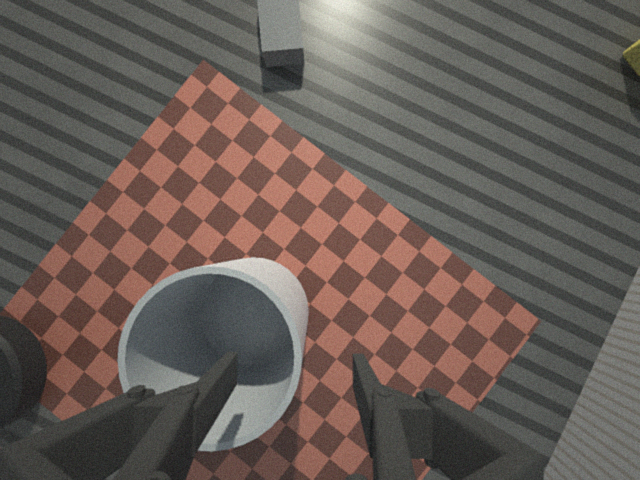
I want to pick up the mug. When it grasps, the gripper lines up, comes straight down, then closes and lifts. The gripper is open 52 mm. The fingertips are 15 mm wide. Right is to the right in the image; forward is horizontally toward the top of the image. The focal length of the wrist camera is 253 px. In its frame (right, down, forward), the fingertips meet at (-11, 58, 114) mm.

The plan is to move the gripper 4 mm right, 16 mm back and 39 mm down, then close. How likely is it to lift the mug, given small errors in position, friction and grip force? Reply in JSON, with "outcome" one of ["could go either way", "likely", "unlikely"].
{"outcome": "likely"}

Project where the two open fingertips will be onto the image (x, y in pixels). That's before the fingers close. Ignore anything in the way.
(264, 363) and (350, 364)

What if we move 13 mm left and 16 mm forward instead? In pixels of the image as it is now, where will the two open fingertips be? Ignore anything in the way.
(209, 332) and (324, 333)

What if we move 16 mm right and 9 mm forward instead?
(272, 347) and (387, 349)

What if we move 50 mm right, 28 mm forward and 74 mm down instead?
(336, 282) and (406, 283)

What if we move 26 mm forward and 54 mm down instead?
(263, 289) and (341, 290)
